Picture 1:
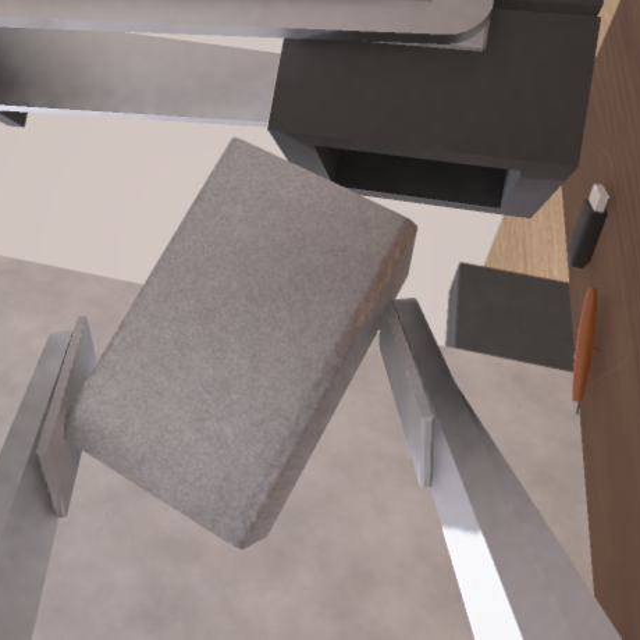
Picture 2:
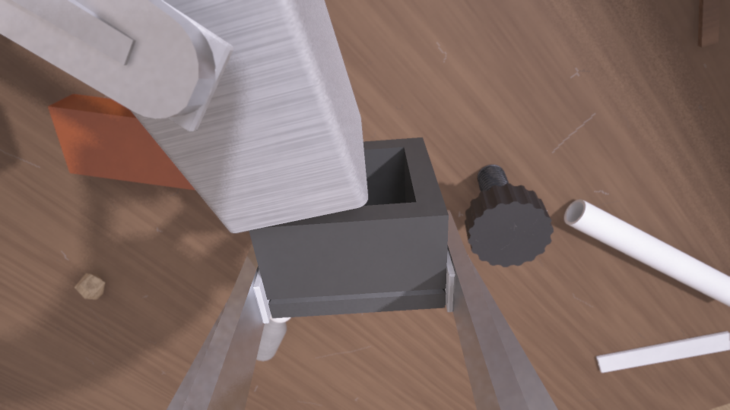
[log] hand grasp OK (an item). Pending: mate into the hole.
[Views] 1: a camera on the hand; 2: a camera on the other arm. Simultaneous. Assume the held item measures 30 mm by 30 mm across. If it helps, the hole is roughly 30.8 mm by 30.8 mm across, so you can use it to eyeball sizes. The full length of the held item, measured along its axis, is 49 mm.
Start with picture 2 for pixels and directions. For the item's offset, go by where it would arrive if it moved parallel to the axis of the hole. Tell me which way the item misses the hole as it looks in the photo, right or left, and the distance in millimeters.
Left, 11.8 millimeters

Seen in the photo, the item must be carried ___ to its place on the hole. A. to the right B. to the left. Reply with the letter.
A

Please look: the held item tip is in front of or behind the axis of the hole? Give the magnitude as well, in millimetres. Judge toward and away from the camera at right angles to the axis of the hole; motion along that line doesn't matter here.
11.1 mm in front

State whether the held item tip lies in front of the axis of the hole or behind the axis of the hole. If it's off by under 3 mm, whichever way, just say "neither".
In front

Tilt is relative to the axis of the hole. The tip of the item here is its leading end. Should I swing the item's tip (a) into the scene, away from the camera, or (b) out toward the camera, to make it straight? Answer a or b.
b

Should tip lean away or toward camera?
toward

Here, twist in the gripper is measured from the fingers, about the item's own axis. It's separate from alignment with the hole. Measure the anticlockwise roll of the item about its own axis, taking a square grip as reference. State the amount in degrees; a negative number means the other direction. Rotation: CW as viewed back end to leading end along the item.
+6

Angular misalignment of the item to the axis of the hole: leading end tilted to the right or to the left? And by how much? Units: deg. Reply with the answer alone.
12 degrees right

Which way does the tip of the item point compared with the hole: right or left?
Right
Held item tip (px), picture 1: x=325, y=211
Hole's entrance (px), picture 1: x=415, y=179
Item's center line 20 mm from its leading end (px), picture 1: x=263, y=321
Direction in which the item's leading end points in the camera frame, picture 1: [0.50, -0.85, 0.15]
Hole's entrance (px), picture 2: x=349, y=175
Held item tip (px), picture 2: x=298, y=168
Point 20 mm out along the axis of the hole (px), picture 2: x=341, y=99
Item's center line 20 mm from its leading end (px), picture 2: x=261, y=94
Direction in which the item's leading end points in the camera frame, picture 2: [0.24, 0.62, 0.75]
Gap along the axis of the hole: 9.1 mm
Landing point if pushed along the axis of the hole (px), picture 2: x=304, y=203
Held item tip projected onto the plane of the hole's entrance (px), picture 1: x=335, y=155
